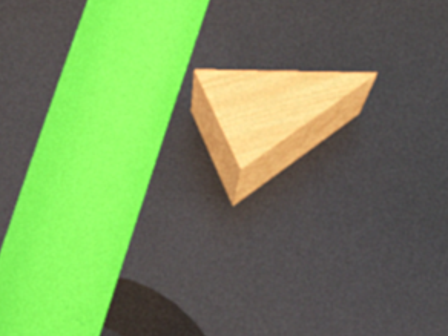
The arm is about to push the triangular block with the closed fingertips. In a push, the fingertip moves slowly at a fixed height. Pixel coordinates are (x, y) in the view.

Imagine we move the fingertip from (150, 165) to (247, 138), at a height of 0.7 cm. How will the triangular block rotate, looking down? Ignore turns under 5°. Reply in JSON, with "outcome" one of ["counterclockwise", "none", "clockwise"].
{"outcome": "none"}
